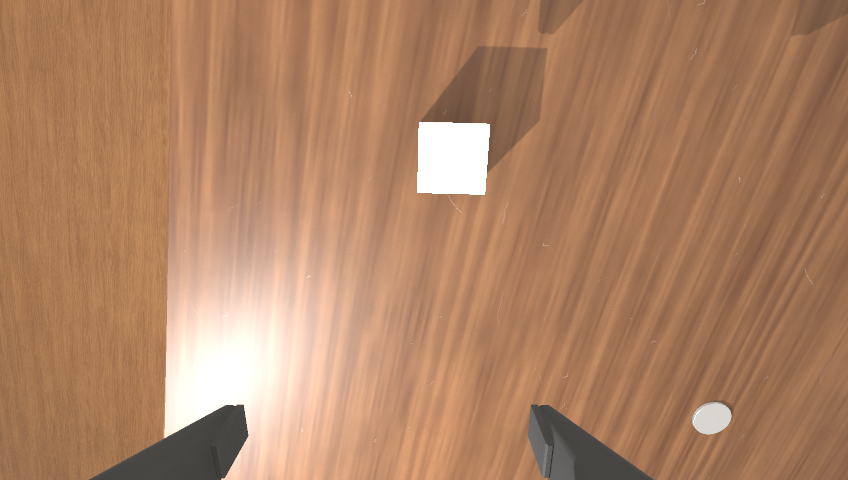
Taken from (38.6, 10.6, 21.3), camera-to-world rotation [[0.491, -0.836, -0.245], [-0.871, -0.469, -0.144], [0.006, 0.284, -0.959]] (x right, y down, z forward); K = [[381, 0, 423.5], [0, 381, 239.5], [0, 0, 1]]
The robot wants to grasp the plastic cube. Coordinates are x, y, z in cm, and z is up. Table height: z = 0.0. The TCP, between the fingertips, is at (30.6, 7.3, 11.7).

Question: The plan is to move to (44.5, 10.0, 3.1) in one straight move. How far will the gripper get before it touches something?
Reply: All the way

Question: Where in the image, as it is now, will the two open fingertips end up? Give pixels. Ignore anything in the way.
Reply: (400, 5) and (603, 6)
